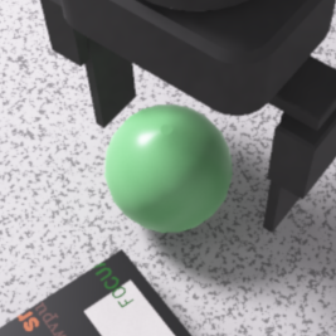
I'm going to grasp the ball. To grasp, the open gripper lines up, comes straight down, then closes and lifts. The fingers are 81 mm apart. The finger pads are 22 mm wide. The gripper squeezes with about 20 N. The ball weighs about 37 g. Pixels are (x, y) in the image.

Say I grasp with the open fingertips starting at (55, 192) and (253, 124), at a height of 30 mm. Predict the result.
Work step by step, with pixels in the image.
Way in: clear.
The fingers overlap it by 19 mm from their tips.
Width at the pads: 47 mm
Once gripped, the pads press on it about 10° from head-on.
Weight: about 37 g
Center of mass: (168, 168), 3 mm horizontally from the middle of where it's gripped
The pads can hold that.
Answer: It's held firmly, and lifts cleanly.
